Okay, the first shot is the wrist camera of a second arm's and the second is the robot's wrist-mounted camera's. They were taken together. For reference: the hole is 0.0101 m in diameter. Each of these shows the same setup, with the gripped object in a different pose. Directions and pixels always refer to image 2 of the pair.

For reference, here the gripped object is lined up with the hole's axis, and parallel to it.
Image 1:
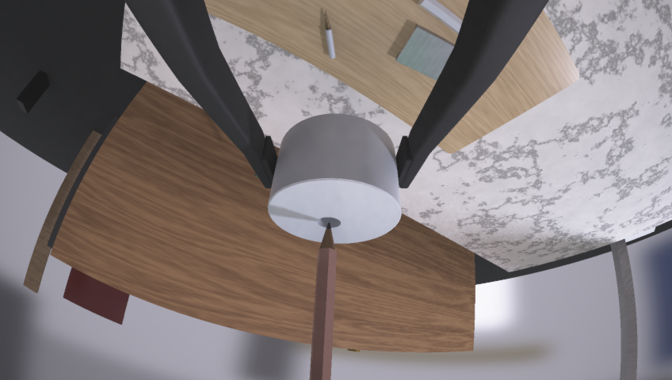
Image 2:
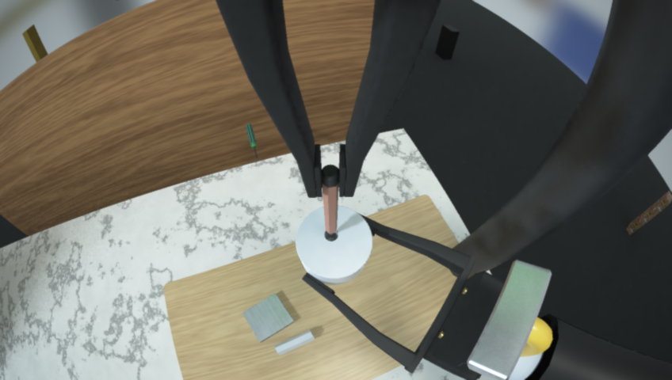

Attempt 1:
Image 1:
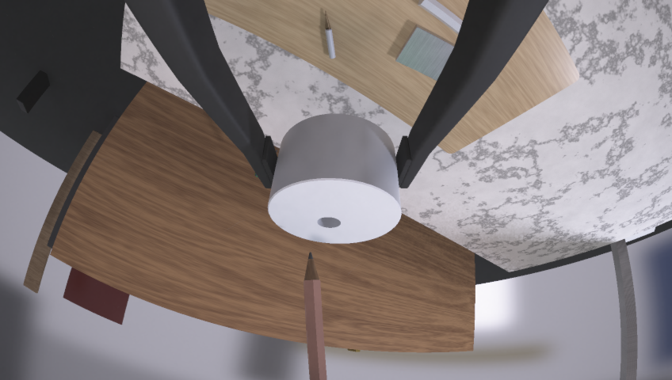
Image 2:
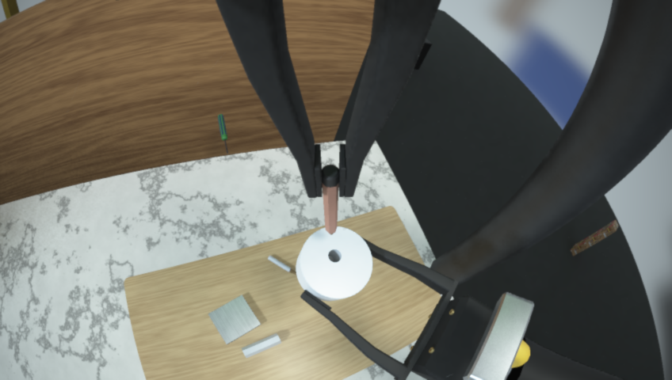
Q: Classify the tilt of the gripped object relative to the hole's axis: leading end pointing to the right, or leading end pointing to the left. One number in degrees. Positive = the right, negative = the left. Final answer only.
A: 13
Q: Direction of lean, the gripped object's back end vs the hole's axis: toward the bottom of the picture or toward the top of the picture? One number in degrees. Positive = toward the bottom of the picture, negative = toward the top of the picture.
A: -1

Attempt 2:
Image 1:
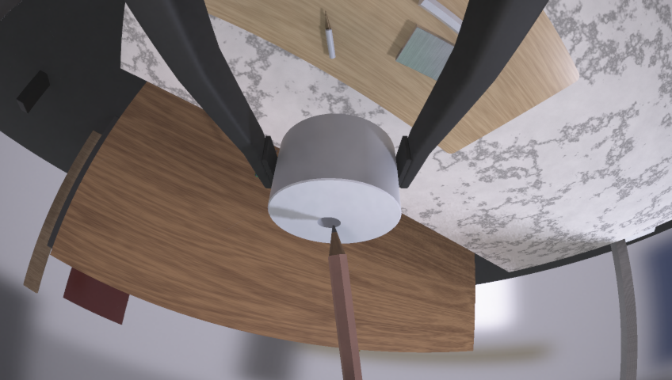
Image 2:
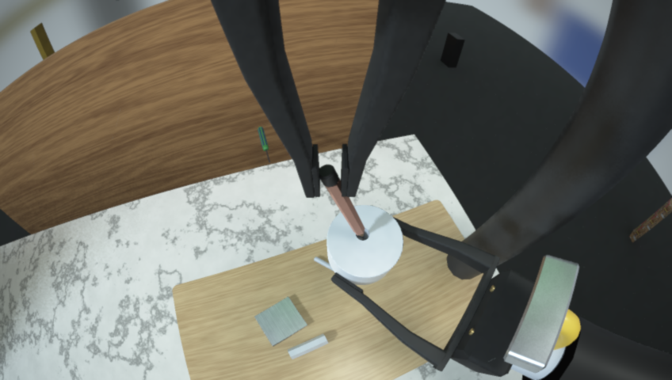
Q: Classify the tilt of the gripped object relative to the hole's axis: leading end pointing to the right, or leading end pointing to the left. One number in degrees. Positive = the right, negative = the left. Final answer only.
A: 16
